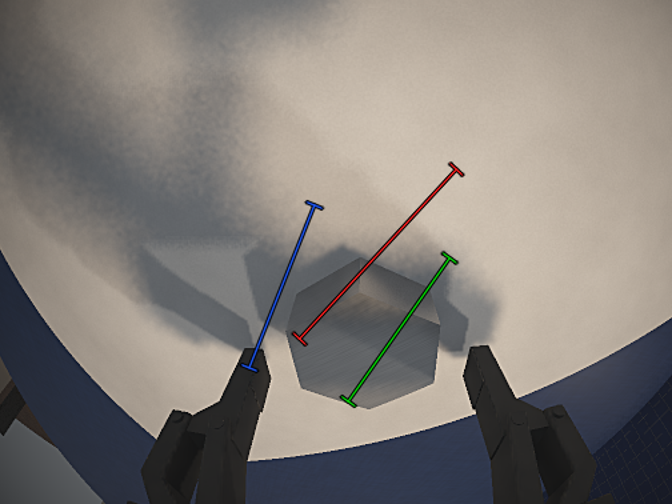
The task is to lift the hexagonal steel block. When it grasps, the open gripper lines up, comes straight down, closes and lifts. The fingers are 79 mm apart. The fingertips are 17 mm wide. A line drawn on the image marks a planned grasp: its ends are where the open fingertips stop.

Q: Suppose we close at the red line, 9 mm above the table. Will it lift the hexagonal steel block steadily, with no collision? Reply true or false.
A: false
